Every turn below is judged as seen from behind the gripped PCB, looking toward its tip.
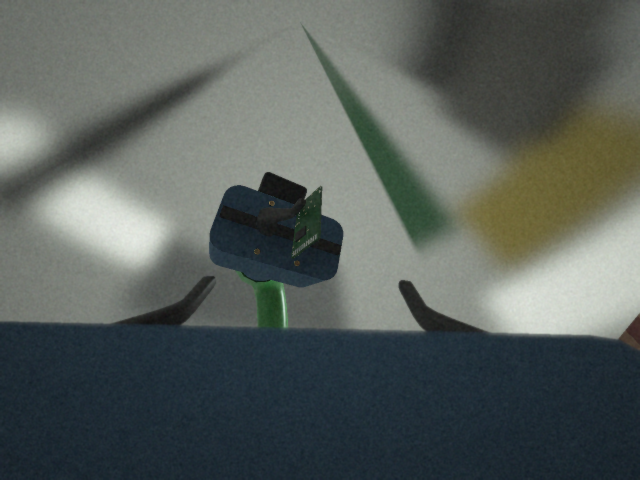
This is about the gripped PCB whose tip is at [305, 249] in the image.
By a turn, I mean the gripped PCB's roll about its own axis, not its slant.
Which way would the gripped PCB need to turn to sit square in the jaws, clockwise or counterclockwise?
Clockwise

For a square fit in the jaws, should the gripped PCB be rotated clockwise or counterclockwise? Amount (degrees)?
Clockwise, 16 degrees
